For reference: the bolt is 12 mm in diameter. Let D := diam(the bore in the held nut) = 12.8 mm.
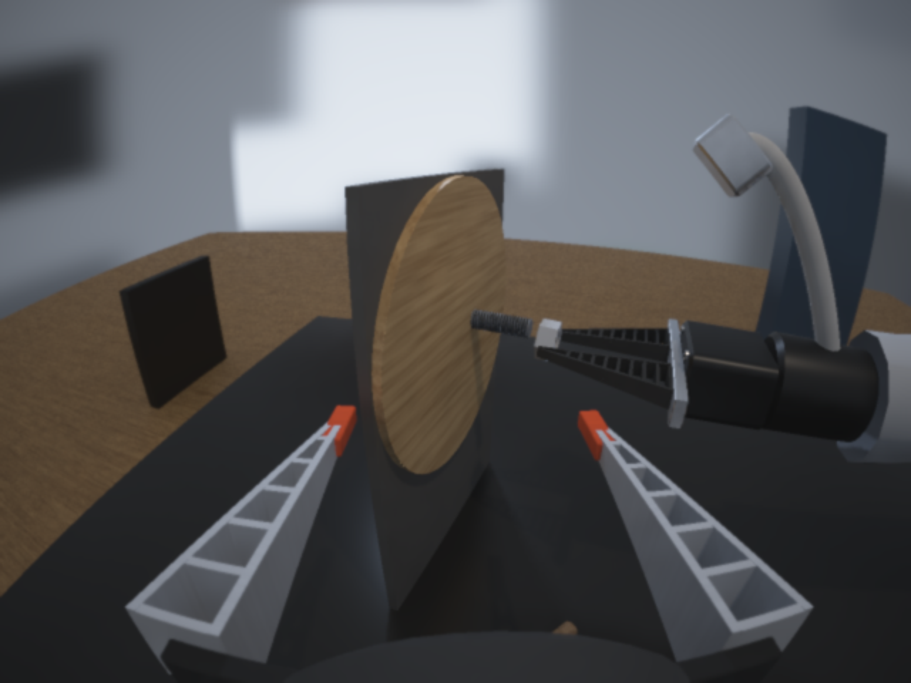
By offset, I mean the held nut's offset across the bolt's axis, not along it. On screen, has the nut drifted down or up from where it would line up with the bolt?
Down
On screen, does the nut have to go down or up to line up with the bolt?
Up
